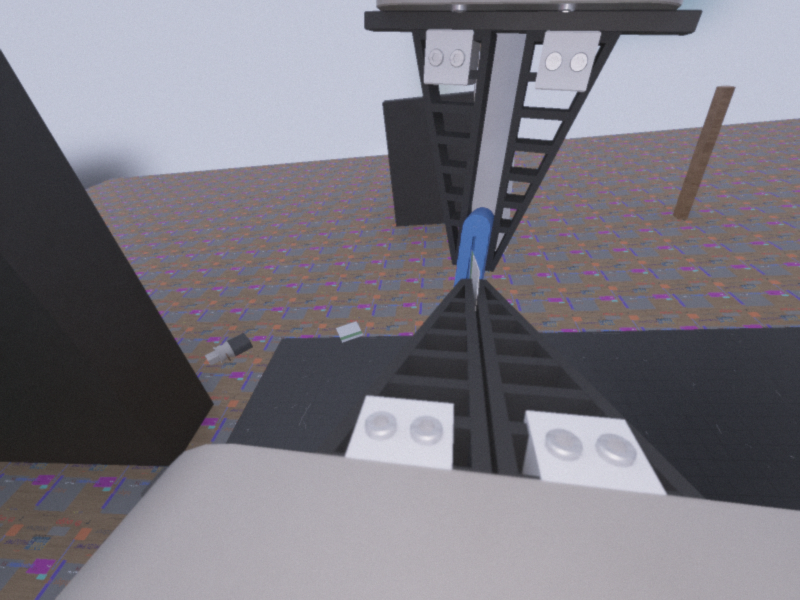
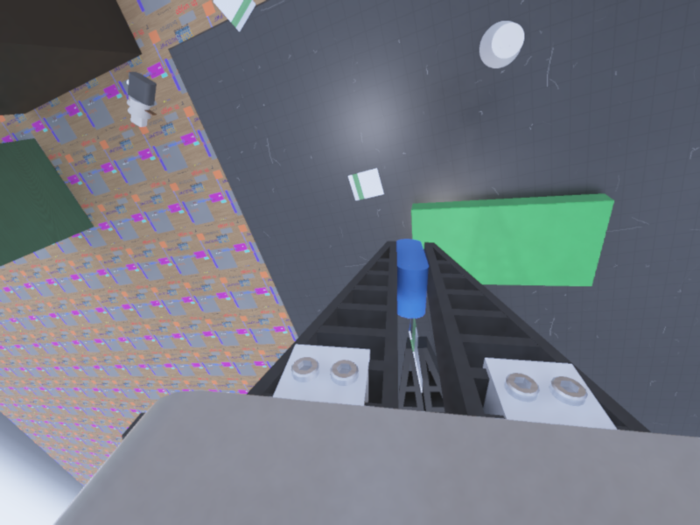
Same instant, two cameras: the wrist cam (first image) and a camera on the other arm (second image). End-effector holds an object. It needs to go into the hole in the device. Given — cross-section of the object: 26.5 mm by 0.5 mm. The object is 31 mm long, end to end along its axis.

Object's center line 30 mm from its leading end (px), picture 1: (475, 306)
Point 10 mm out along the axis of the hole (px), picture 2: (406, 313)
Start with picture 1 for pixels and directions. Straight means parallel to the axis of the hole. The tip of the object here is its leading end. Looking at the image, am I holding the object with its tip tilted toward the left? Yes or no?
Yes
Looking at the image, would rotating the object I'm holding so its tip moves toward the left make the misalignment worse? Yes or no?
Yes
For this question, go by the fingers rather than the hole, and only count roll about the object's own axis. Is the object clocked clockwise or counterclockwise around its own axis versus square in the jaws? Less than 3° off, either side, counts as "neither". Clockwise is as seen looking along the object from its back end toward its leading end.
neither
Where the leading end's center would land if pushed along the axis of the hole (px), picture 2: (412, 292)
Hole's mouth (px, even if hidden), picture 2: (407, 294)
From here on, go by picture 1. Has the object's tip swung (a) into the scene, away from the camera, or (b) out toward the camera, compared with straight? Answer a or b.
a
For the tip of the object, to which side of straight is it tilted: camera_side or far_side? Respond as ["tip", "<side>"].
["tip", "far_side"]
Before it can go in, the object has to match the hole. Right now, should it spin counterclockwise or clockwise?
clockwise
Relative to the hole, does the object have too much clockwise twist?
No.
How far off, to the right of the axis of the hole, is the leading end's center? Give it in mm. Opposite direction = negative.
2.5
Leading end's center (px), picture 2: (410, 318)
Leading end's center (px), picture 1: (469, 279)
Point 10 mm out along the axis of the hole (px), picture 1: (465, 272)
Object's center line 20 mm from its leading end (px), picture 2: (418, 355)
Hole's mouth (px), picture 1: (469, 265)
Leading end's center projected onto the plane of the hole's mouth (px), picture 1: (473, 269)
